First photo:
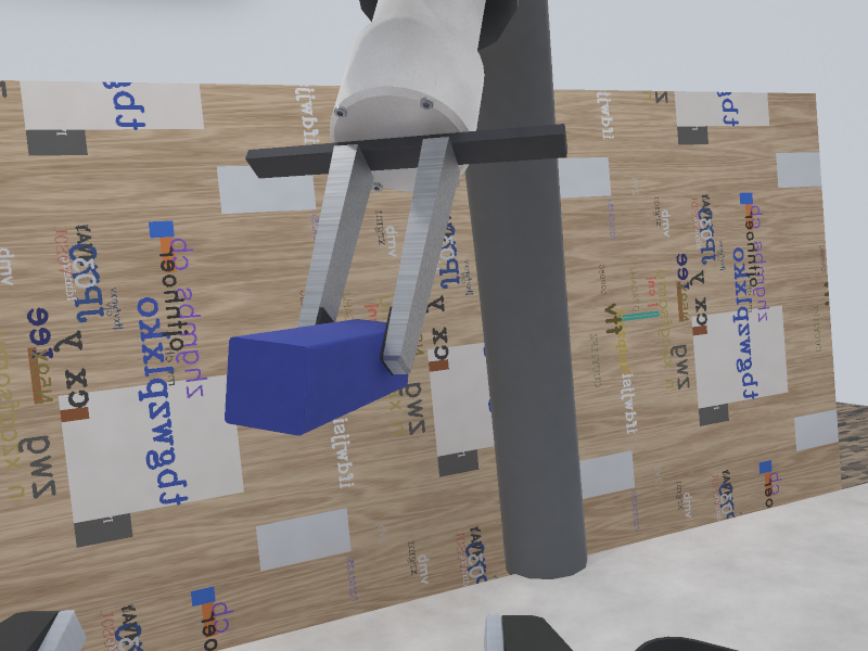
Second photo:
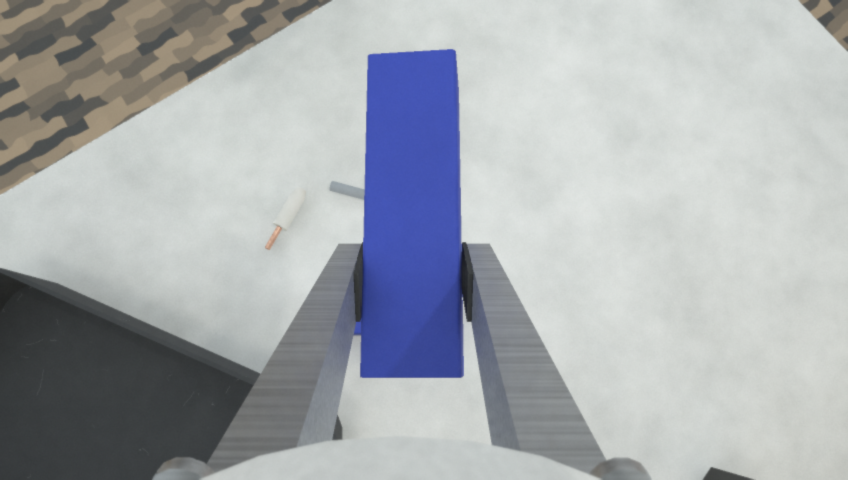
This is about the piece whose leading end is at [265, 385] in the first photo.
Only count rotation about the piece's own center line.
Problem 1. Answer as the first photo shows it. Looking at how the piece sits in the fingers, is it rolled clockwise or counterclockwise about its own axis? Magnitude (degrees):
clockwise, 6.1°

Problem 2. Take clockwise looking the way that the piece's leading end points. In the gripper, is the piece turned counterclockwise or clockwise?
counterclockwise
